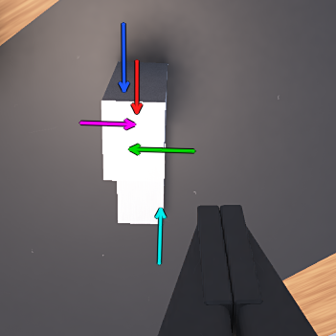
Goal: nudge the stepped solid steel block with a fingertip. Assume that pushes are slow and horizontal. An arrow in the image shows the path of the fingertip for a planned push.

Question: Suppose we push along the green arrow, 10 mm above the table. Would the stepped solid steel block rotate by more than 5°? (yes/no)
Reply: yes

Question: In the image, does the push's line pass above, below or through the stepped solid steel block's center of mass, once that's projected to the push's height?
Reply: Below it

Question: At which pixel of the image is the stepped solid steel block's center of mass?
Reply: (139, 132)

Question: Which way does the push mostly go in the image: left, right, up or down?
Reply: left

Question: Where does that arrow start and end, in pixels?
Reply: From (193, 151) to (130, 149)
